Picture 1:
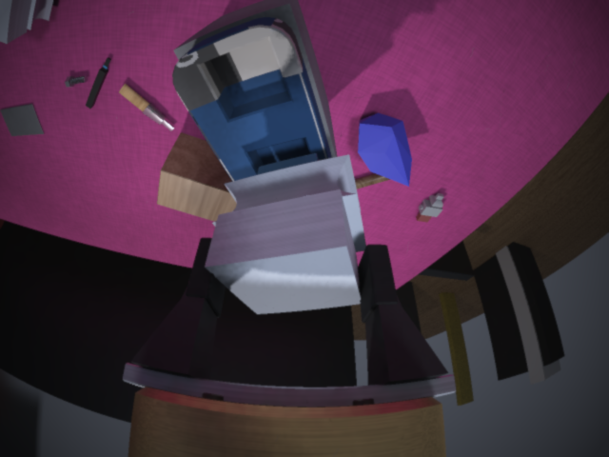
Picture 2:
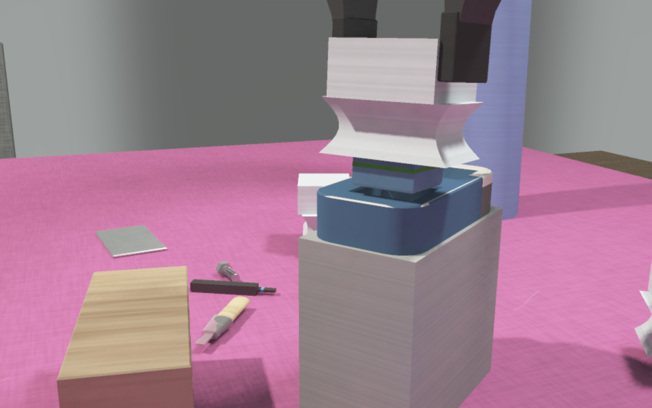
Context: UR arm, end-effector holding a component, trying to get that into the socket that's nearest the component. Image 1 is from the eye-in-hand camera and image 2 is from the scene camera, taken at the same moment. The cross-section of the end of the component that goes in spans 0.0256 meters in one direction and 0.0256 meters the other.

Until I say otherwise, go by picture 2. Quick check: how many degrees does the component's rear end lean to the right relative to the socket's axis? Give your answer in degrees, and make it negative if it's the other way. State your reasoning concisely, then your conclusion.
Tip at [397, 185]
50 mm back along its center line: [405, 51]
If it were straight, that would be at [401, 51]
The difference has a component of 3.4 px to the right
At about 2.75 px/mm, that's 3.4 / 2.75 = 1.2 mm
Its rear end leans asin(1.2 / 50) = 1° that way, so its tip points to the left
So: 1
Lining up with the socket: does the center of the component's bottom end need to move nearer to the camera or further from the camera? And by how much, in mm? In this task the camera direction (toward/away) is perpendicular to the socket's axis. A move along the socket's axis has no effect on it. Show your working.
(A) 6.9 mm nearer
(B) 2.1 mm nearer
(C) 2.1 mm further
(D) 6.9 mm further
Picture 2: tip at [397, 185], socket at [396, 189]
Picture 1: tip at [296, 180], socket at [284, 168]
Let g be the gap along the axis, d the offset away from picture 2's camera, and s the offset to the right in picture 2
s ≈ 0.5 mm
In picture 2 it looks 1.6 mm out along the axis: 0.97 g + 0.23 d = 1.6
In picture 1 it looks 5.5 mm across the axis (right is positive): -0.75 d + 0.66 s = 5.5
Solving: g = 3.3 mm, d = -6.9 mm
So: D
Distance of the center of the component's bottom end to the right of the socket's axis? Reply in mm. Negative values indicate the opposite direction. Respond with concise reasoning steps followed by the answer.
Tip at [397, 185], socket at [396, 189]
Gap along the axis ≈ 3.2 mm
Pushed straight in, it lands at [397, 193]
Its miss has a component of 1.3 px to the right
Scale that way ≈ 2.58 px/mm
Offset = 1.3 / 2.58 = 0.5 mm
So: 0.5
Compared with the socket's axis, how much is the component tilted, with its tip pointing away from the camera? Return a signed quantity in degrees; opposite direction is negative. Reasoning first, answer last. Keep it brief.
If it were straight, the component would be seen about 77° from end-on
It's seen about 80° from end-on
Its rear end leans 80 - 77 = 3° further from the camera, so its tip points nearer to the camera
So: -3
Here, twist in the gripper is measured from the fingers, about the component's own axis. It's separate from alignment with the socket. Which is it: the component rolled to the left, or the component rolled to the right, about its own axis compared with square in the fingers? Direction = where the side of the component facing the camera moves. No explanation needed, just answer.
right
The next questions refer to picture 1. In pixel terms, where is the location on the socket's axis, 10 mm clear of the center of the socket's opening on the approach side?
[283, 183]
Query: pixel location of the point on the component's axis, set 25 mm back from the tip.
[294, 222]
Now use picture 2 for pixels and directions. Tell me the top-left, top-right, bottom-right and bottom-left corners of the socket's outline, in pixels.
[350, 191], [383, 179], [440, 187], [410, 200]
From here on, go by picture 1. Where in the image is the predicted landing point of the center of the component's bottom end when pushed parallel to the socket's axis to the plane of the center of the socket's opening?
[296, 175]
